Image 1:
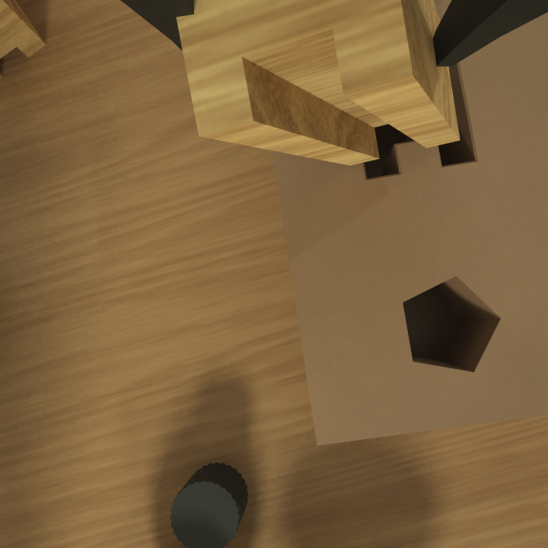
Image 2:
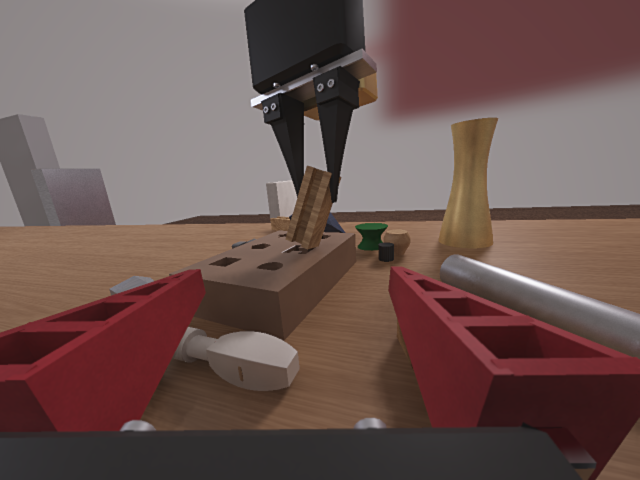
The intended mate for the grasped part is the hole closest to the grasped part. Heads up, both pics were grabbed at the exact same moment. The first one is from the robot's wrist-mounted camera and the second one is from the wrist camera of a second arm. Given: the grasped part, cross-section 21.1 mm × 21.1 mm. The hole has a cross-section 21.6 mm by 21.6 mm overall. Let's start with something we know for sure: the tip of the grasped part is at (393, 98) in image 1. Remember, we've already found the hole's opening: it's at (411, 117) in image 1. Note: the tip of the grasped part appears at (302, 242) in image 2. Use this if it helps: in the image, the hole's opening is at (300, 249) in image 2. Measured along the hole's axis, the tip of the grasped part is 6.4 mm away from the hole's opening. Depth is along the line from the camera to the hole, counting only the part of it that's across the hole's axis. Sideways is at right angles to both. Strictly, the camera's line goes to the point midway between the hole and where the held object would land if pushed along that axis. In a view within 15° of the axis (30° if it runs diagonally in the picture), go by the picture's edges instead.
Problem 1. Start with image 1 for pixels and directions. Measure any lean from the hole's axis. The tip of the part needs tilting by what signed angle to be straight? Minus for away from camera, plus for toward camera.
+18.6°
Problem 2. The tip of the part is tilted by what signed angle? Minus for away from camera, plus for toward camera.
-18.6°
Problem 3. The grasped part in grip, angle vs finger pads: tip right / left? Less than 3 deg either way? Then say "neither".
right
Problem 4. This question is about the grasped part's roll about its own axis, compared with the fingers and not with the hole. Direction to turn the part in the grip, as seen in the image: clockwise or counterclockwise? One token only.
clockwise
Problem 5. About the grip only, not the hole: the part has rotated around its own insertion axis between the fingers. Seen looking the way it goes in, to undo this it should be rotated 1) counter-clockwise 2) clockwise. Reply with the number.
2
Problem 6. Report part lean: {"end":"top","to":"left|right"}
{"end":"top","to":"left"}
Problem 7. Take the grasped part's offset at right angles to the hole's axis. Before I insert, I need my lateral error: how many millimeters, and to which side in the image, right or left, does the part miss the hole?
5 mm, left
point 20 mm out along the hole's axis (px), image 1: (432, 72)
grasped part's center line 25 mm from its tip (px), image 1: (363, 71)
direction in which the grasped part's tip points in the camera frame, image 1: [0.38, -0.13, 0.91]
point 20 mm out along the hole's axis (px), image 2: (297, 226)
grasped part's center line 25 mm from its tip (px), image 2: (311, 214)
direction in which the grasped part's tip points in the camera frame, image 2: [-0.30, 0.92, 0.24]
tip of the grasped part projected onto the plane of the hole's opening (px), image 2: (303, 250)
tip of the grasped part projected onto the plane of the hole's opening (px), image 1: (389, 111)
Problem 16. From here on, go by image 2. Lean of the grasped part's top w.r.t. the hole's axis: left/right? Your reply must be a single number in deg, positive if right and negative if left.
+21.8
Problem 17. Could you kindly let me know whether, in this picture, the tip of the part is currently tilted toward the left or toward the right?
The tip is tilted toward the left.
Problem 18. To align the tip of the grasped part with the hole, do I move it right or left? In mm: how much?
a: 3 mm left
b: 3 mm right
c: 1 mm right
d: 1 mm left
a
